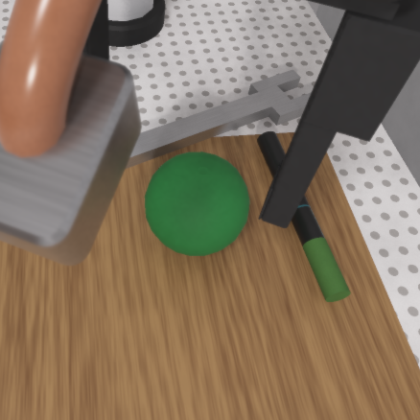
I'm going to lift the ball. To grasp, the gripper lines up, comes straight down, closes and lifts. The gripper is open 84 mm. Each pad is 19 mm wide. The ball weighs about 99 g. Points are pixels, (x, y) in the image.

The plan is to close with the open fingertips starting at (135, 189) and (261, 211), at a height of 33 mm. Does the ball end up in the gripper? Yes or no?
Yes
